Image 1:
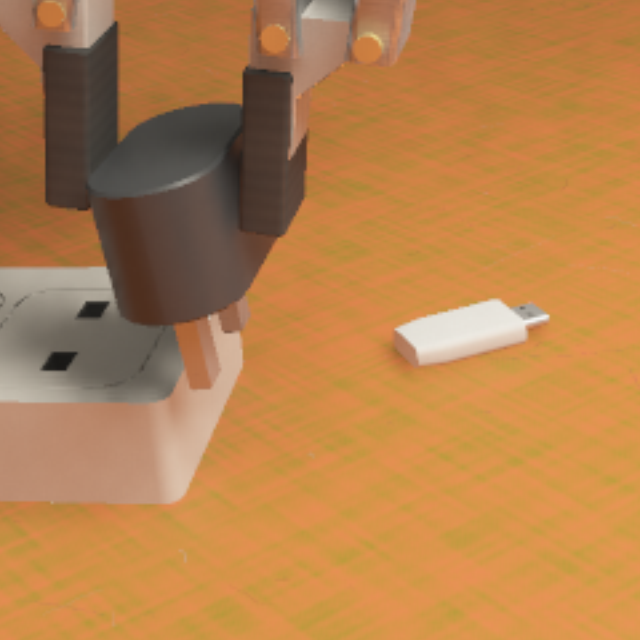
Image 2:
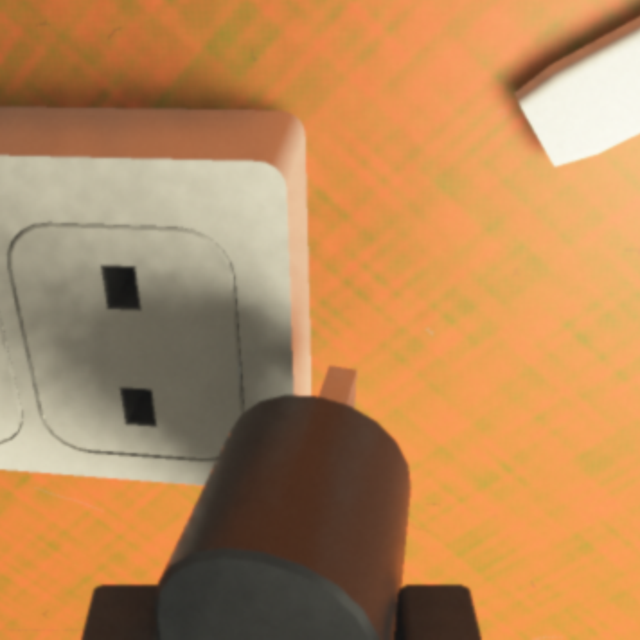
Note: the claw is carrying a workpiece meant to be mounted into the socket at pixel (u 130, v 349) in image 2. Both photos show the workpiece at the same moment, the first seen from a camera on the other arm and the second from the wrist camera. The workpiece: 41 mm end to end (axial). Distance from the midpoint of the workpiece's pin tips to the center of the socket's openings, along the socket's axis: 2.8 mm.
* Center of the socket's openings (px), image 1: (76, 335)
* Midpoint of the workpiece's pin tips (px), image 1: (222, 353)
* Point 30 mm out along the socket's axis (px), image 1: (54, 191)
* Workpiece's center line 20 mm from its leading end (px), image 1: (197, 253)
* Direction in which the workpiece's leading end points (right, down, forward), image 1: [0.21, 0.91, 0.35]
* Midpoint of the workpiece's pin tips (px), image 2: (340, 441)
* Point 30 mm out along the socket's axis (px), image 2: (49, 500)
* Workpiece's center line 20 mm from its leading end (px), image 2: (310, 548)
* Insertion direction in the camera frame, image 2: [0.14, -0.43, 0.89]
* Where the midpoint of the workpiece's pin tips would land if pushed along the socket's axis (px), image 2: (342, 429)
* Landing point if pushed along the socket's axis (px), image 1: (223, 366)
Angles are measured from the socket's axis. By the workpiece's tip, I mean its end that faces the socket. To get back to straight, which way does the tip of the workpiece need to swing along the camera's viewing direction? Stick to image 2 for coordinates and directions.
Away from the camera
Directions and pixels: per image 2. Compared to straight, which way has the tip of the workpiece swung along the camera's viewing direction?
Toward the camera
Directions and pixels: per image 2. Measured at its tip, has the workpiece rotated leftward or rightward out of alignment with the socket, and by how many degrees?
Rightward, 7°
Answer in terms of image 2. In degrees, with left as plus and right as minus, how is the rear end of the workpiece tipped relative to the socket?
+7°
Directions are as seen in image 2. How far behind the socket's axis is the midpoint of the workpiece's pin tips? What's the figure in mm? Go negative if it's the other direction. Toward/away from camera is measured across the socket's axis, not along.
+2.6
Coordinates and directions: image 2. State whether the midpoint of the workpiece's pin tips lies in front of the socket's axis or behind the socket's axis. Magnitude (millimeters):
2.6 mm behind
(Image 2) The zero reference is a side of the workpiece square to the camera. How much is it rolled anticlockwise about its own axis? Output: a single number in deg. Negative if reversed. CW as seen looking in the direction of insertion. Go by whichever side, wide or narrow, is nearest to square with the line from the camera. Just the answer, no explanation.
+10
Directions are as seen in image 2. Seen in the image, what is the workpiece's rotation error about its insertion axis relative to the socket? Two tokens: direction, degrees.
clockwise 2
